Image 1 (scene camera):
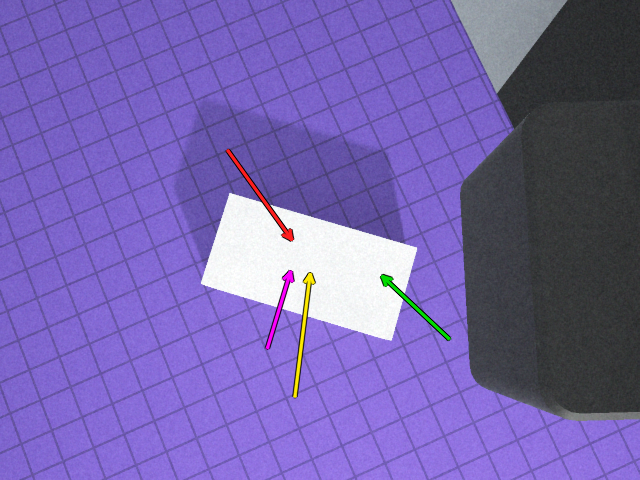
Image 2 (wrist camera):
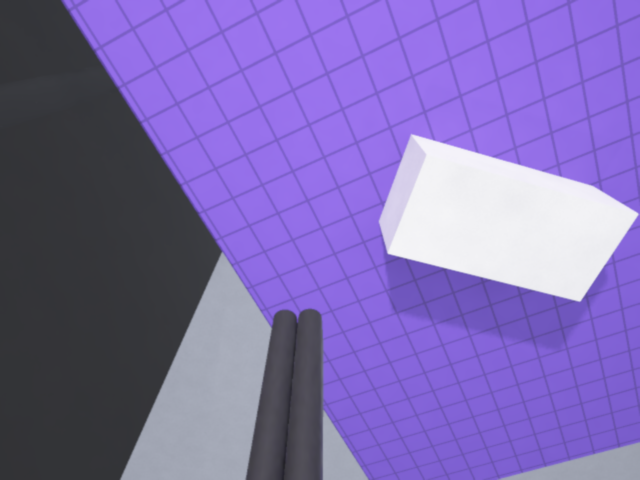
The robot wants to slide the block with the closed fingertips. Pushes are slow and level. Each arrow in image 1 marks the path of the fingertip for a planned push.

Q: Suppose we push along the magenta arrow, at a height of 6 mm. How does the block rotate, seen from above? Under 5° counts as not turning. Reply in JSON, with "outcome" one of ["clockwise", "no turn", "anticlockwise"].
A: {"outcome": "clockwise"}
